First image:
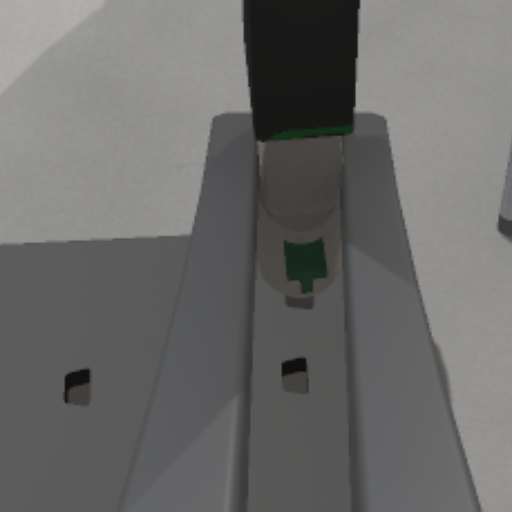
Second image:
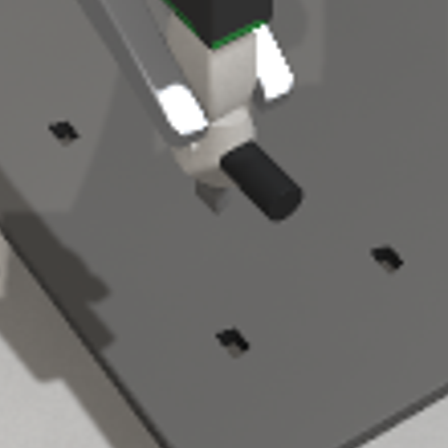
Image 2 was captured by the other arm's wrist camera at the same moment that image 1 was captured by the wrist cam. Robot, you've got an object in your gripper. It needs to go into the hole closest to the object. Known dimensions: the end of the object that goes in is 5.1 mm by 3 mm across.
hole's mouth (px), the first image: (294, 375)
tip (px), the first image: (297, 291)
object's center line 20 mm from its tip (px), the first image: (297, 186)
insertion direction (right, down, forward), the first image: [0.00, 0.66, 0.75]
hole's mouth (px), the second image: (233, 342)
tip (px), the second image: (214, 199)
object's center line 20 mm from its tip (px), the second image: (213, 98)
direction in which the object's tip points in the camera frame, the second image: [-0.02, 0.67, 0.74]
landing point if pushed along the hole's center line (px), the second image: (216, 321)
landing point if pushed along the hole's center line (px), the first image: (298, 407)

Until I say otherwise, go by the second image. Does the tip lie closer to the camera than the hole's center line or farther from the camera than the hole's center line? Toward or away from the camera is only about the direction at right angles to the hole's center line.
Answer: farther

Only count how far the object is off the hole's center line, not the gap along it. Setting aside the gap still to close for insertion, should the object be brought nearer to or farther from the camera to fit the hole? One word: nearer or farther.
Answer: nearer

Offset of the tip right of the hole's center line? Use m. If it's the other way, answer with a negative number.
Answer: -0.003

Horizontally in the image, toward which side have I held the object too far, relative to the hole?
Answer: The left.

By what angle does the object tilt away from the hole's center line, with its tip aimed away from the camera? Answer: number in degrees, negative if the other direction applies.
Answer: 0

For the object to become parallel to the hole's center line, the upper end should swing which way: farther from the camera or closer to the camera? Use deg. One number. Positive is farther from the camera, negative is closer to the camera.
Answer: 0
